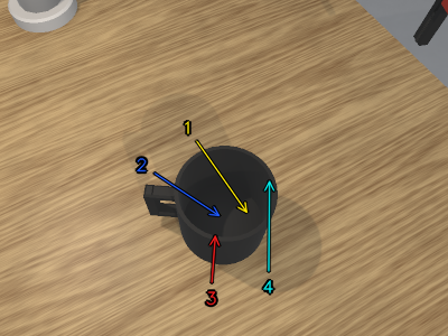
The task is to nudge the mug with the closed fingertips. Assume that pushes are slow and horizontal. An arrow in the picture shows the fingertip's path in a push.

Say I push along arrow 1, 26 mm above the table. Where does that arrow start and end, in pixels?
From (196, 141) to (246, 212)

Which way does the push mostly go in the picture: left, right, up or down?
down

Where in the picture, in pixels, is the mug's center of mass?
(217, 210)

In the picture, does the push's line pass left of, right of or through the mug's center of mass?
Right of it

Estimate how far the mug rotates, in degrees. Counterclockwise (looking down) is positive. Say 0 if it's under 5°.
-46
